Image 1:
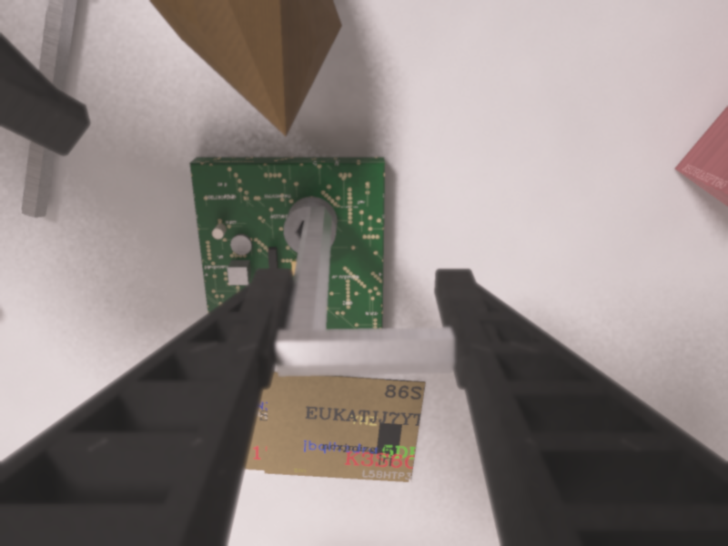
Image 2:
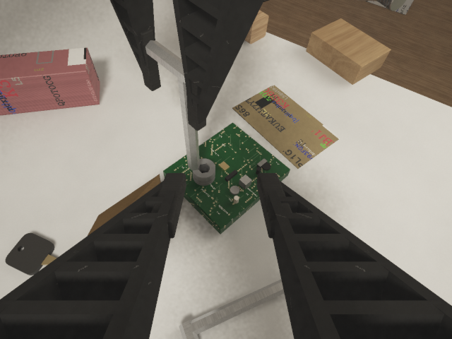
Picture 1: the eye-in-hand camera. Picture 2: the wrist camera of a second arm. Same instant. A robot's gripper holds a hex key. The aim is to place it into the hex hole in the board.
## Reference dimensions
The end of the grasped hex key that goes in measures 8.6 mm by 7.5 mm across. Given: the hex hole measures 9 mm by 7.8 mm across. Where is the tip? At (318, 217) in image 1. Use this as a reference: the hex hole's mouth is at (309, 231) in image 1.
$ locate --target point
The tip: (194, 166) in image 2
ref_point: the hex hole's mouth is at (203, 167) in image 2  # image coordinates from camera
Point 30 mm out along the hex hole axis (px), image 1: (300, 267)
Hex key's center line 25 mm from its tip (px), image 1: (314, 245)
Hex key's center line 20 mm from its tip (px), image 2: (192, 149)
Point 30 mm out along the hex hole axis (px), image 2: (203, 142)
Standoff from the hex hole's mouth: 4.4 mm
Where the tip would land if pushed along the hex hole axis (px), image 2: (194, 169)
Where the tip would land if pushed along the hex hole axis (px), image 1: (319, 213)

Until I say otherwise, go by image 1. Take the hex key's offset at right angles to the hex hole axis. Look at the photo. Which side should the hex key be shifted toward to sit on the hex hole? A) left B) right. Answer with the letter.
A

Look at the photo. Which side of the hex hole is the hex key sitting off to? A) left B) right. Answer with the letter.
B

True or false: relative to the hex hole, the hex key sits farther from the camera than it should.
False

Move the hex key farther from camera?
Yes

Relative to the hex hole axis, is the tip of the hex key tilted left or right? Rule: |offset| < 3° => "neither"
neither

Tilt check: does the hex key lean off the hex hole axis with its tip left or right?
Left

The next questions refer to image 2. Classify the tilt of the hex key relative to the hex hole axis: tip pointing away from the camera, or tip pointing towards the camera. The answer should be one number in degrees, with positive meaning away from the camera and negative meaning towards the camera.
-1
